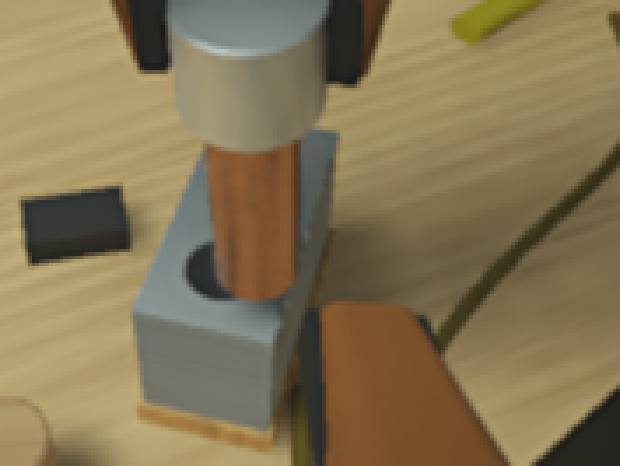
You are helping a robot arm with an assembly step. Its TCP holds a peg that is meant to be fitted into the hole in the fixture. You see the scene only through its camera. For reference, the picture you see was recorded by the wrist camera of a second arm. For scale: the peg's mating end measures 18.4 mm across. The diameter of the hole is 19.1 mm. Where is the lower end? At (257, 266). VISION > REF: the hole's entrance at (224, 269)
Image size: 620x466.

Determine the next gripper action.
Tilt the peg's top 2° right and 4° farther from the camera, pivoting on its lower end. Shift the peg 7 mm left and 9 mm farther from the camera. Then push it straight in.
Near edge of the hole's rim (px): (223, 301)
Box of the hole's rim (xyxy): [184, 239, 264, 301]
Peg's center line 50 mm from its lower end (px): (251, 100)
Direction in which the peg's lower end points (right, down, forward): [0.06, 0.59, 0.81]
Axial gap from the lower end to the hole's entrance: 12 mm
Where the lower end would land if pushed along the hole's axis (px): (256, 300)
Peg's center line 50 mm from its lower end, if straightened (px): (262, 86)
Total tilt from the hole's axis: 5°
